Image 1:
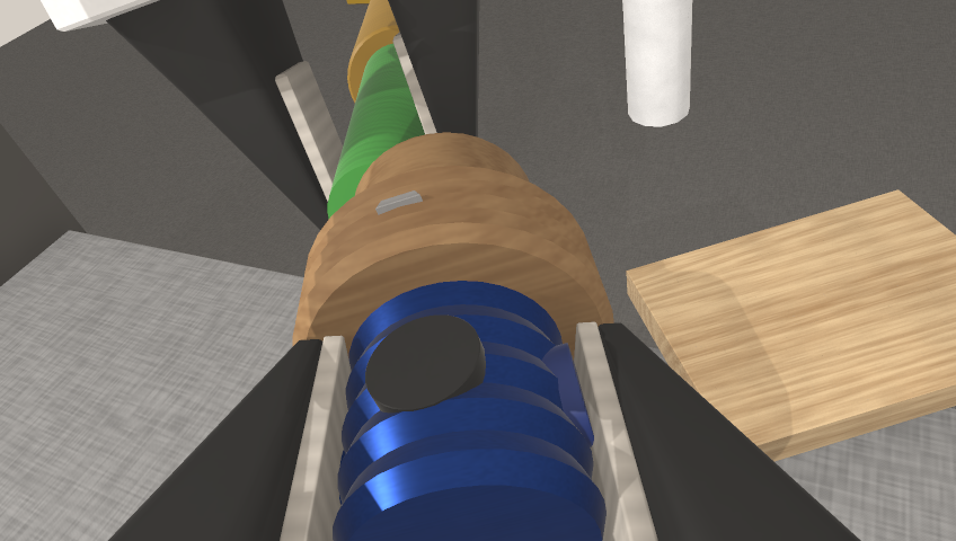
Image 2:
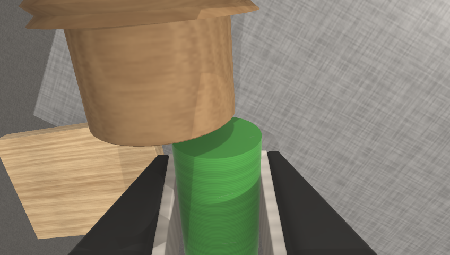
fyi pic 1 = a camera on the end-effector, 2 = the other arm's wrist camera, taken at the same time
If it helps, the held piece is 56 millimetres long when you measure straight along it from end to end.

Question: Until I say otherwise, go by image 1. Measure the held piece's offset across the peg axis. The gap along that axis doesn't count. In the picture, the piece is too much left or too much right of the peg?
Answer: Too much right

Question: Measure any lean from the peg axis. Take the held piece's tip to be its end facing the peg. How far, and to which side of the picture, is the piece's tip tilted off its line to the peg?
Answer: 3° to the left

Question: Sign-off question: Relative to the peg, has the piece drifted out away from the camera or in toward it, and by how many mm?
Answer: In toward the camera, 3.7 mm

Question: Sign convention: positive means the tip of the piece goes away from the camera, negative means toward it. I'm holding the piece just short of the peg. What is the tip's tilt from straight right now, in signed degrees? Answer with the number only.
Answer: -2
